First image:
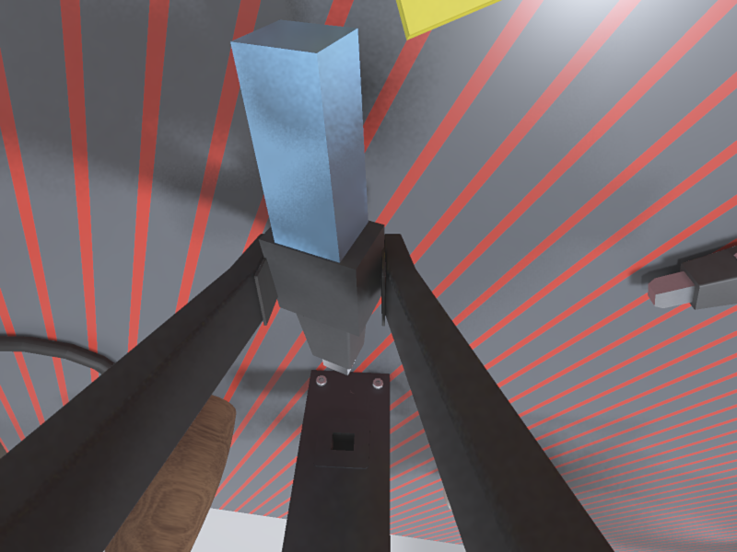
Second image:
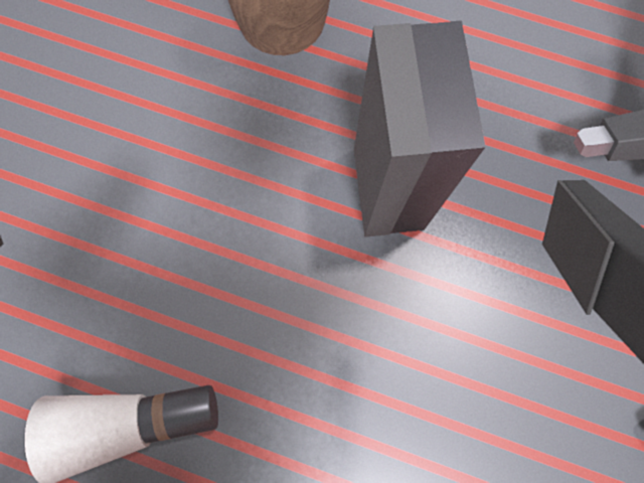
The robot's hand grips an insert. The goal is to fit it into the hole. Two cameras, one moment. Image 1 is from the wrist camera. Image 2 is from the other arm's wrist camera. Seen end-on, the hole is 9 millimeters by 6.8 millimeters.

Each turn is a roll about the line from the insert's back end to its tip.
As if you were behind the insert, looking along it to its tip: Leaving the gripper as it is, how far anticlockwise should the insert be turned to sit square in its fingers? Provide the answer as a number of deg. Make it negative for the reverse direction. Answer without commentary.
23
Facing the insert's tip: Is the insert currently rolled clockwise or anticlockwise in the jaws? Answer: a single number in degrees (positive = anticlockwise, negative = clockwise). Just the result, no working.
23
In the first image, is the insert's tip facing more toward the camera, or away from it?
away
